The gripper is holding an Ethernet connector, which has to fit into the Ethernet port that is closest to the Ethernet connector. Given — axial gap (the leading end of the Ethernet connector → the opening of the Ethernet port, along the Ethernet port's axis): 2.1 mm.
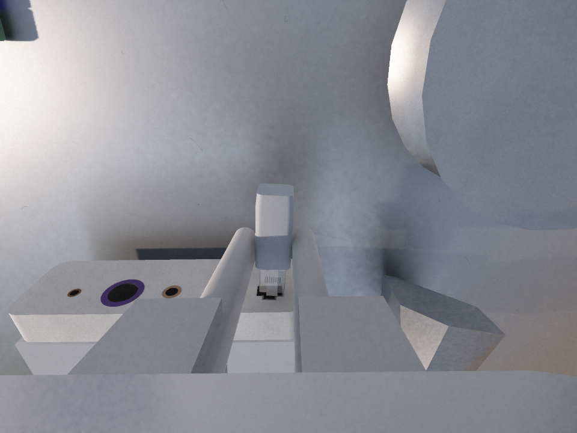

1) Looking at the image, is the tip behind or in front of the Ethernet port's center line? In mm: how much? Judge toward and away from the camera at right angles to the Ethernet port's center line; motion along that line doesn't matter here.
In front, 1 mm

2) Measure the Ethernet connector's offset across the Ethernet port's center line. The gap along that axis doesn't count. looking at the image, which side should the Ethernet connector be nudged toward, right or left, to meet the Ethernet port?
left

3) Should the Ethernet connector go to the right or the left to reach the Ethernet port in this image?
The left

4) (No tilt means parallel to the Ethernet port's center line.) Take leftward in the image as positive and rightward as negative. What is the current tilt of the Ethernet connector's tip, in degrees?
4°

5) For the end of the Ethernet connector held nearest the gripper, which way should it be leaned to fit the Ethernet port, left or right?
left

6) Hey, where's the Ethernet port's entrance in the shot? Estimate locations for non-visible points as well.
(269,290)

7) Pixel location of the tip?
(272,288)

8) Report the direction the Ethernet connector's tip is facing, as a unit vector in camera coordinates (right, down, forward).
[-0.05, 0.90, 0.43]

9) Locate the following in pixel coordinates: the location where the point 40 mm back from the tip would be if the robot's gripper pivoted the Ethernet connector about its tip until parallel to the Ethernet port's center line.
(268,212)

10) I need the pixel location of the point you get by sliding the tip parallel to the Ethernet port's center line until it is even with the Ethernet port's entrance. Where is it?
(272,291)
